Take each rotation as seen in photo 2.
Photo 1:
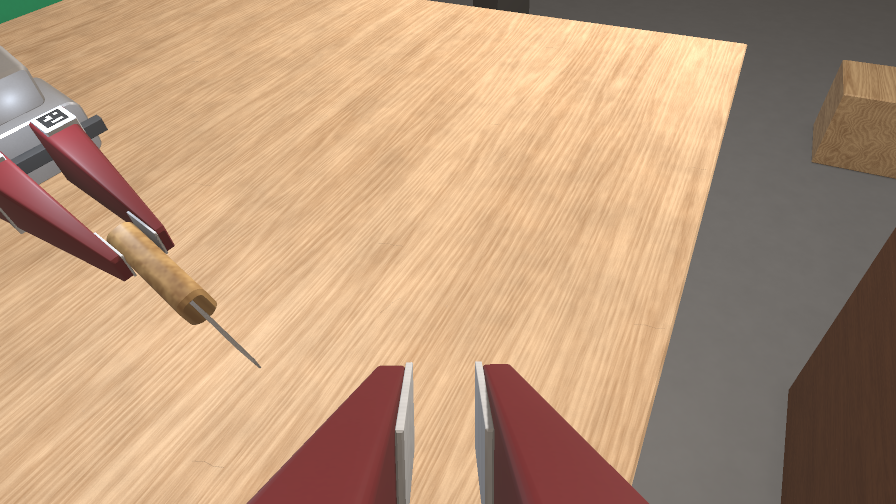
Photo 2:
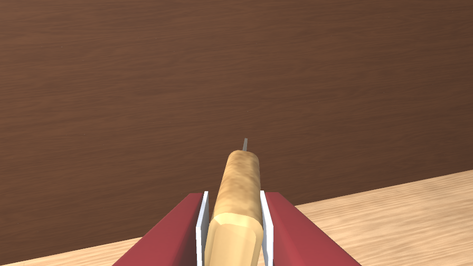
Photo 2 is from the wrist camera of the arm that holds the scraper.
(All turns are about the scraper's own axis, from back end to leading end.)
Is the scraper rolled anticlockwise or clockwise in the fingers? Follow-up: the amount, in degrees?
10° clockwise
